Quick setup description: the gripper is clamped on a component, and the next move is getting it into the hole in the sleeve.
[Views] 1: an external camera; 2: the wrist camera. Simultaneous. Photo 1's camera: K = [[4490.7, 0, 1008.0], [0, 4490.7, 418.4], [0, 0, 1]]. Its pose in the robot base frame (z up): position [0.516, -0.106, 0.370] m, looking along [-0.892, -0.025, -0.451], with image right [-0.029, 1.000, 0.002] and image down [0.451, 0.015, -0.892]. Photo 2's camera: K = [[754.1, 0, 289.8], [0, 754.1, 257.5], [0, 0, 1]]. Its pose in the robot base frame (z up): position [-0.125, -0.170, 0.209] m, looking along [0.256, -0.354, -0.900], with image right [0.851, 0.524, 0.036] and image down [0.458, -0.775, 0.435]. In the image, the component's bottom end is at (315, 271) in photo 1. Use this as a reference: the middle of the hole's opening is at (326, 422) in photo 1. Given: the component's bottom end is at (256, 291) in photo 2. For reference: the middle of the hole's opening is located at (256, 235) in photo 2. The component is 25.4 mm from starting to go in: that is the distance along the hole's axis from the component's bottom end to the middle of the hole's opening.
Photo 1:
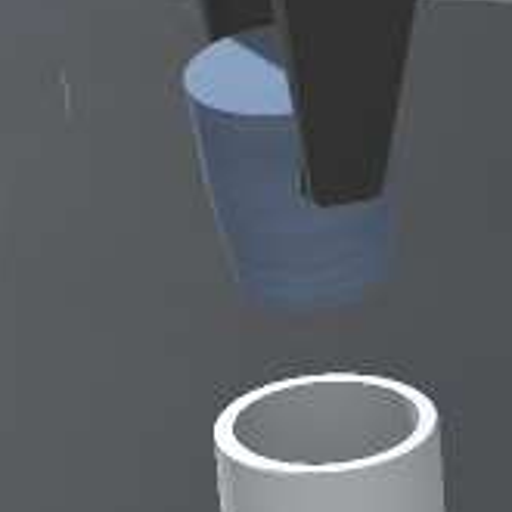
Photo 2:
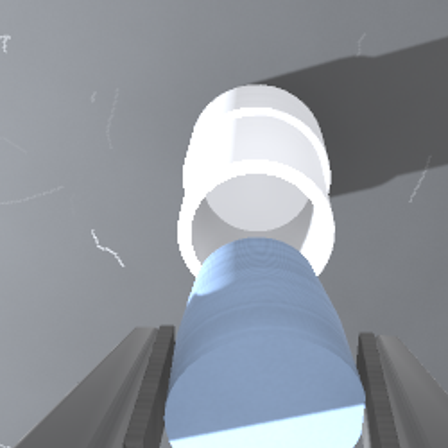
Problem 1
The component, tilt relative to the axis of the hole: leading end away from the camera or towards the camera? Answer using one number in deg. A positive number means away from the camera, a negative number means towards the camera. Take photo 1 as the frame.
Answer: 4

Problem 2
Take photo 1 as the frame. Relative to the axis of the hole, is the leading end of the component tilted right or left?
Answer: Right
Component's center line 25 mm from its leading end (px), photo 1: (294, 123)
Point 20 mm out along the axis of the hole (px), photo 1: (317, 303)
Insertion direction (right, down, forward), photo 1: [0.00, 0.89, 0.45]
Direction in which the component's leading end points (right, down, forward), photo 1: [0.04, 0.85, 0.52]
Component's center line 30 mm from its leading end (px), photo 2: (265, 398)
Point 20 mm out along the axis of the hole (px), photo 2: (256, 277)
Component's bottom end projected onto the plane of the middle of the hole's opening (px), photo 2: (256, 235)
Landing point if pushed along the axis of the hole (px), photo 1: (326, 422)
